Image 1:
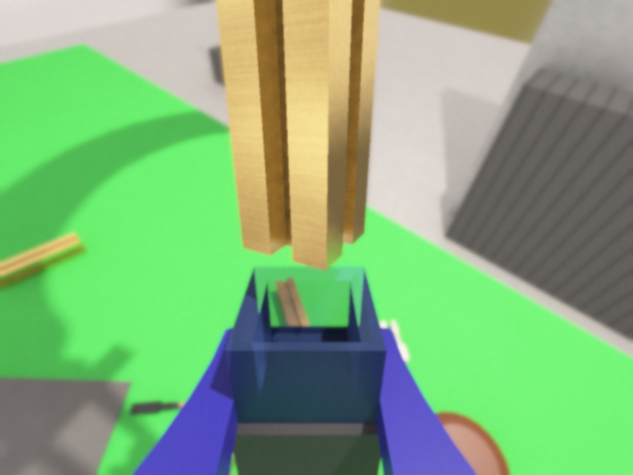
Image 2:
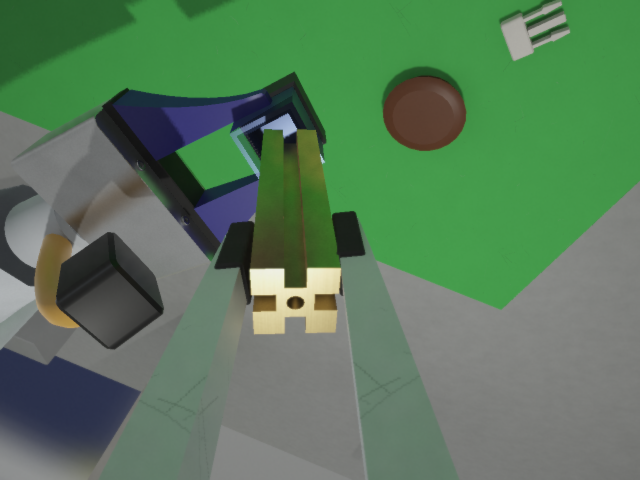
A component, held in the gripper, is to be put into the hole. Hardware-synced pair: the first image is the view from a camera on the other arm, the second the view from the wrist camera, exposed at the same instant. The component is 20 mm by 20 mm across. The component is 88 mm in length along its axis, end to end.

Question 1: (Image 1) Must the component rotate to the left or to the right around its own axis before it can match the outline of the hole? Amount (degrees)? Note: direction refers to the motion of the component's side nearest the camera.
Right, 29°
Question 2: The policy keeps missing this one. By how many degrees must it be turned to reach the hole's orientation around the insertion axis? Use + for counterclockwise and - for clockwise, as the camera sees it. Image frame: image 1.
29°
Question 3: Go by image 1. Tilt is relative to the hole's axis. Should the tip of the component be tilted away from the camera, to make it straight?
Yes
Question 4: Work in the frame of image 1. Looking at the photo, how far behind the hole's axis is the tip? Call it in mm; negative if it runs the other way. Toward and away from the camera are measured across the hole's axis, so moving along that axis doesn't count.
+6
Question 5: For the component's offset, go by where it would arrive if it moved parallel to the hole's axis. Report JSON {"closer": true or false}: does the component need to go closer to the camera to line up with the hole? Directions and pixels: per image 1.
{"closer": true}
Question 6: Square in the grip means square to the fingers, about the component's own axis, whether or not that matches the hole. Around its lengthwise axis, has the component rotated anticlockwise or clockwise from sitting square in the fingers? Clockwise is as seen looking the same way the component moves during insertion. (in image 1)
Clockwise
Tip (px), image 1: (306, 240)
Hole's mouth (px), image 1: (307, 300)
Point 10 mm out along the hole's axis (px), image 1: (307, 262)
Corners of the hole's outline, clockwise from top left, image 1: (266, 274), (350, 274), (361, 334), (251, 334)
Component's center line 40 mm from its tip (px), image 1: (303, 29)
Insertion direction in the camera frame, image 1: [0.00, 0.90, 0.44]
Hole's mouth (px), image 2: (278, 148)
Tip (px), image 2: (289, 153)
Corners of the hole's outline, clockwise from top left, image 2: (242, 138), (288, 115), (312, 158), (269, 179)
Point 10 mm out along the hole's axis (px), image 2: (277, 158)
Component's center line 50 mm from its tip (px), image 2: (292, 219)
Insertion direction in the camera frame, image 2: [-0.04, -0.58, 0.82]
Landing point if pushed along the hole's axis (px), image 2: (290, 141)
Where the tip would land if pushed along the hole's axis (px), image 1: (307, 284)
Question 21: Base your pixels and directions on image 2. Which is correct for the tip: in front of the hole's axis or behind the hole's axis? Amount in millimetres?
In front, 3 mm
